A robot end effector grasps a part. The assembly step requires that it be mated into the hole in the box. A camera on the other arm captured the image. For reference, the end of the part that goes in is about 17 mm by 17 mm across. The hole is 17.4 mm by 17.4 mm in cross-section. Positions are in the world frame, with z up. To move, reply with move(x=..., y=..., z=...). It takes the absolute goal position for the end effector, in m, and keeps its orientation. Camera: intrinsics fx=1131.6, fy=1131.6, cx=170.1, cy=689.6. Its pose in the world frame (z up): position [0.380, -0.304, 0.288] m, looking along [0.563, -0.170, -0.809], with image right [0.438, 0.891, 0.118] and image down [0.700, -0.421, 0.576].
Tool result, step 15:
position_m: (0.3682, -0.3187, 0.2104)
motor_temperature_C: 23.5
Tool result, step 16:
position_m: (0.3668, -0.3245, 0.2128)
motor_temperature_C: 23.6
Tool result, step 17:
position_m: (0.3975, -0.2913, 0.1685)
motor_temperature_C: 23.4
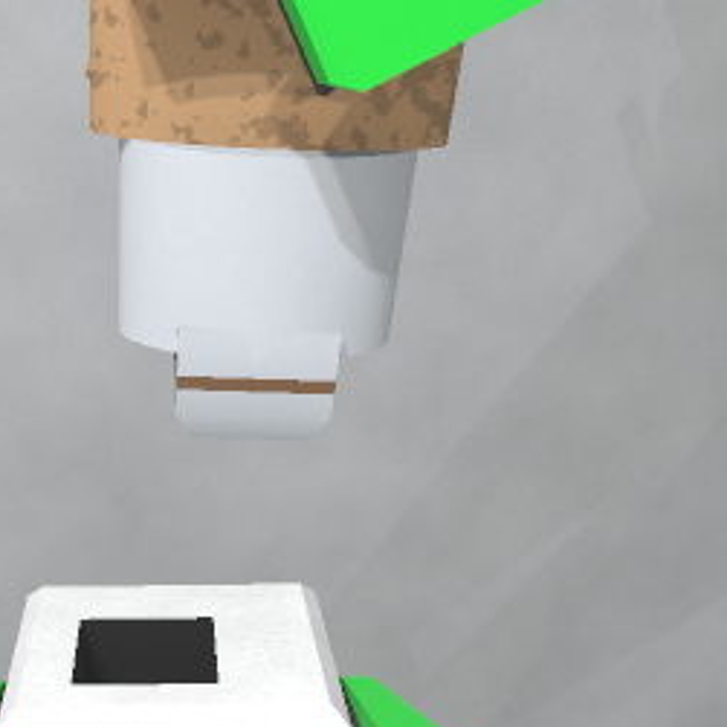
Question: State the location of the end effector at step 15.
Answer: (0.3682, -0.3187, 0.2104)
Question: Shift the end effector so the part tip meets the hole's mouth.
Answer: move(x=0.4160, y=-0.3148, z=0.1761)
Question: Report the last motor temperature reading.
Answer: 23.4 C
